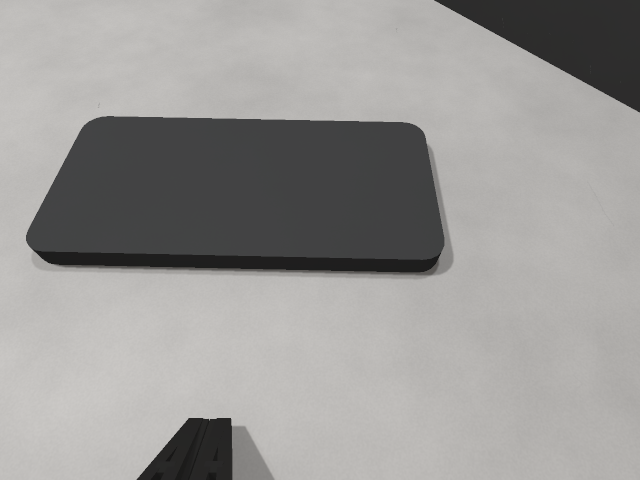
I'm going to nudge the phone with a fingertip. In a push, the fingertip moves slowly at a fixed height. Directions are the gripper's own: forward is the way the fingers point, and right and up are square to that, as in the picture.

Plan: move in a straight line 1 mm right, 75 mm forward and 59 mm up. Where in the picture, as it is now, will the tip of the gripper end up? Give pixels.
(247, 182)

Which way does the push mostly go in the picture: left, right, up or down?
up

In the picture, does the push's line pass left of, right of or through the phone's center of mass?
Through it

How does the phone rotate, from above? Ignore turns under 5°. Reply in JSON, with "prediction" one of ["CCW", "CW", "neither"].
{"prediction": "neither"}
